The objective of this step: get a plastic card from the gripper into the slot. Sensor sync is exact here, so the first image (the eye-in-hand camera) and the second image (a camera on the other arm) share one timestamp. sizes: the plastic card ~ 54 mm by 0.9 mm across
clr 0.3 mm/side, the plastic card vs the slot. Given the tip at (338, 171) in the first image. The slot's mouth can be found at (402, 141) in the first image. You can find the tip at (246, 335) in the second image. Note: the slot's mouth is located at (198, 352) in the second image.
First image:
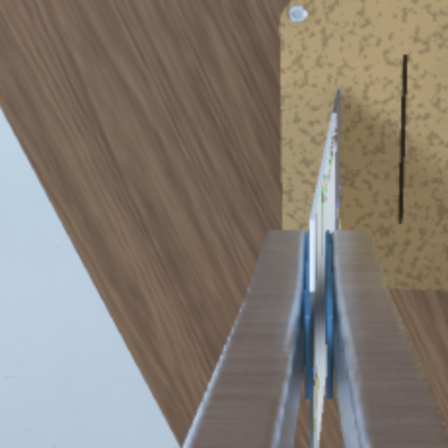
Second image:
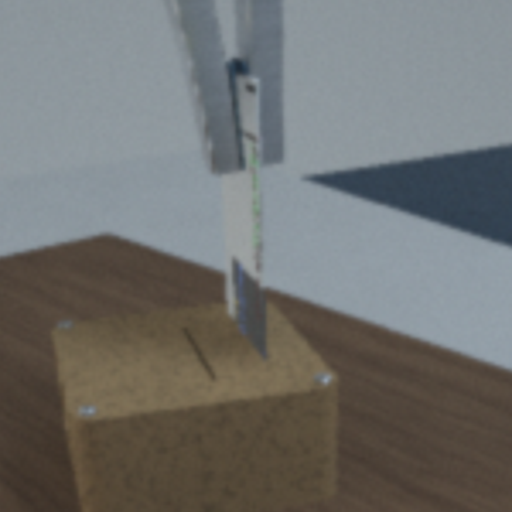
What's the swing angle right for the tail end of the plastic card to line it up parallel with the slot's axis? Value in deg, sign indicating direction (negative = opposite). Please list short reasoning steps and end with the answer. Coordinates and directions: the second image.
Tip at (246, 335)
50 mm back along its center line: (240, 190)
If it were straight, that would be at (240, 190)
The difference has a component of 0.0 px left
At about 3.03 px/mm, that's 0.0 / 3.03 = 0.0 mm
Its tail end leans asin(0.0 / 50) = 0° that way
=> 0
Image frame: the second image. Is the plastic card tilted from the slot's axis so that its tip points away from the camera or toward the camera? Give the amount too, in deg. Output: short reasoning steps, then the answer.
If it were straight, the plastic card would be seen about 70° from end-on
It's seen about 70° from end-on
Its tail end leans 70 - 70 = 0°
=> 0 deg
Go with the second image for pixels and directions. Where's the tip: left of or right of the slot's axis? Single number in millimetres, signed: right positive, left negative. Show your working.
Tip at (246, 335), slot at (198, 352)
Gap along the axis ≈ 0.2 mm
Pushed straight in, it lands at (246, 335)
Its miss has a component of 48.9 px right
Scale that way ≈ 2.87 px/mm
Offset = 48.9 / 2.87 = 17.0 mm
=> 17.0
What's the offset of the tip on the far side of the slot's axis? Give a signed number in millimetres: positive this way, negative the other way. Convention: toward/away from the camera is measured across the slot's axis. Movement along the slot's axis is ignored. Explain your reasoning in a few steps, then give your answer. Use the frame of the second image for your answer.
The second image: tip at (246, 335), slot at (198, 352)
The first image: tip at (338, 171), slot at (402, 141)
Let g be the gap along the axis, d the offset away from the second image's camera, and s the offset to the right in the second image
s ≈ 17.1 mm
In the second image it looks 4.9 mm out along the axis: 0.94 g + 0.35 d - 0.01 s = 4.9
In the first image it looks 7.2 mm out along the axis: 0.35 g + 0.89 d - 0.31 s = 7.2
Solving: g = 0.2 mm, d = 14.0 mm
=> 14.0
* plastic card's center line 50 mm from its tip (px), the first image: (326, 254)
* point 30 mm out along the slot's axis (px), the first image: (407, 182)
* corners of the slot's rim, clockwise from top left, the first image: (402, 57), (407, 57), (402, 221), (398, 221)
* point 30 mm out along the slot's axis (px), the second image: (192, 265)
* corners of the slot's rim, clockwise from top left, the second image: (182, 328), (186, 328), (216, 379), (212, 380)
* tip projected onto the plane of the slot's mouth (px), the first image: (338, 171)
